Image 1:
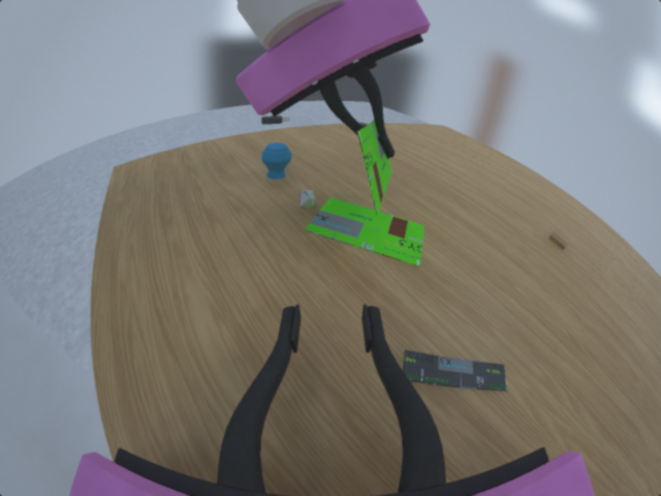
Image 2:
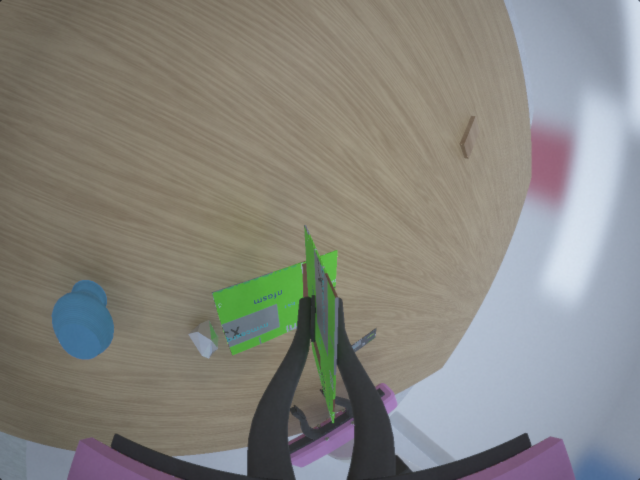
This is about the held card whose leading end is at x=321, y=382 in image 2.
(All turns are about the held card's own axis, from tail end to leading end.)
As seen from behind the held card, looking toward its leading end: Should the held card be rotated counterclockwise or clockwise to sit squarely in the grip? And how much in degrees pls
Clockwise, 12.3 degrees
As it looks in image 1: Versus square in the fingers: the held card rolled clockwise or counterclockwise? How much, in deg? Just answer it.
Clockwise, 12.3 degrees
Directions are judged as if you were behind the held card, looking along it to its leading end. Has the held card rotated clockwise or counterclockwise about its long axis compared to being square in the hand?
Counterclockwise
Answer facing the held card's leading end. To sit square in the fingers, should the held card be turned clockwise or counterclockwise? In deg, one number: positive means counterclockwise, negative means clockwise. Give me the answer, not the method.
12.3
